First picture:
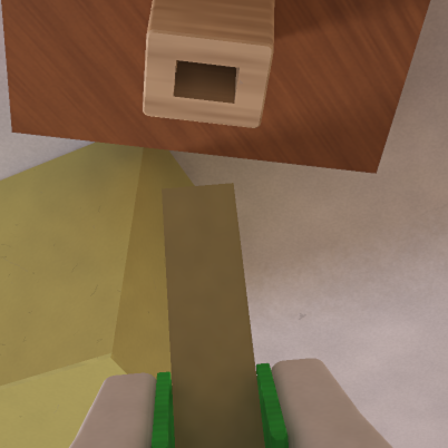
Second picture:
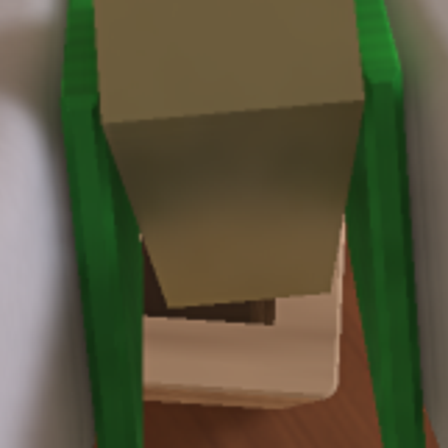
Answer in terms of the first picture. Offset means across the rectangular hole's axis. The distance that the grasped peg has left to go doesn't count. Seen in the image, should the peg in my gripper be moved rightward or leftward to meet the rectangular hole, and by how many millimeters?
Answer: Leftward, 0.7 mm
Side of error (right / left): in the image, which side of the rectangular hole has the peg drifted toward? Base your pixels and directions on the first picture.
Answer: Right
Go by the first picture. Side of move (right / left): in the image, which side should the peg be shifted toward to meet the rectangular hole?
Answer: Left
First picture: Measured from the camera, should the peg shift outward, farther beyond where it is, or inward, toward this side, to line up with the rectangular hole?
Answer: Outward
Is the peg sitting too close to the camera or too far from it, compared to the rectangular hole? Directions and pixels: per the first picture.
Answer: Too close
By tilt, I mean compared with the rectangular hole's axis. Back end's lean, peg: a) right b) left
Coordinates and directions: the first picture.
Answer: a
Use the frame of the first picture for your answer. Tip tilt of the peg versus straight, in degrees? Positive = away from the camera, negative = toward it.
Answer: -2.4°
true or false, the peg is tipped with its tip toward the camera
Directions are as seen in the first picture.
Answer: true
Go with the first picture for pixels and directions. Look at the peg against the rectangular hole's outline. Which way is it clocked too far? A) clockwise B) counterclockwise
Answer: B
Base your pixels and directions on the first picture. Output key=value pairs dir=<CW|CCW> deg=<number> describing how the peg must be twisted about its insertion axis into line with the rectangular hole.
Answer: dir=CW deg=8.4
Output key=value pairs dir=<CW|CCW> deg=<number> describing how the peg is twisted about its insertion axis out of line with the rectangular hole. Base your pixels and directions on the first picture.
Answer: dir=CCW deg=8.4
